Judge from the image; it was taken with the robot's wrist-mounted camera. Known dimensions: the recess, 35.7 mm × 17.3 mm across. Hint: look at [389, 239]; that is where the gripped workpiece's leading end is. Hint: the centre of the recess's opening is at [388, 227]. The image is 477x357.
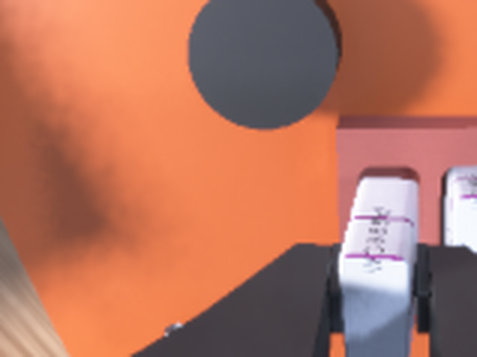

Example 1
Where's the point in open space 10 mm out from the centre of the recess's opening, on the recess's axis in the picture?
[388, 243]

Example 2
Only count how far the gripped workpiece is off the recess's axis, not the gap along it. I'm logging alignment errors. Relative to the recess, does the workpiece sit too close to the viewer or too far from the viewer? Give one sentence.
It sits too close to the viewer.

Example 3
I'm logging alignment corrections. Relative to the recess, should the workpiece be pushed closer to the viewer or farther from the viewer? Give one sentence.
It should be pushed farther from the viewer.

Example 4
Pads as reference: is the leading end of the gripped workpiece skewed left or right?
Right

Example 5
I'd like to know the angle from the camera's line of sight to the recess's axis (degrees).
24.3 degrees

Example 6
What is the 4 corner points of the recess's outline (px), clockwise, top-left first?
[356, 166], [421, 166], [419, 284], [358, 284]

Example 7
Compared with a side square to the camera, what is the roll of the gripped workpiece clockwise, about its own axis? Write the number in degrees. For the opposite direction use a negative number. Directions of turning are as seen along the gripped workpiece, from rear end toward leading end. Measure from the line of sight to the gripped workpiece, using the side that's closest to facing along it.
-8.5

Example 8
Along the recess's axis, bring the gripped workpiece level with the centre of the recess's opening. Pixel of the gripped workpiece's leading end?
[389, 176]

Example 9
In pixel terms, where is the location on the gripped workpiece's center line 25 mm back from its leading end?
[376, 315]

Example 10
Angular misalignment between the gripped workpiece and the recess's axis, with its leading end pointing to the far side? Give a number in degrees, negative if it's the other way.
-9.6

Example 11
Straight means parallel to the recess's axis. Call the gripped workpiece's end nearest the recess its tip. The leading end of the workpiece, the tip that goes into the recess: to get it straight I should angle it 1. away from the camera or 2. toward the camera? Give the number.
1

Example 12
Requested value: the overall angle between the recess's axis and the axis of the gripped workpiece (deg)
11.1 degrees
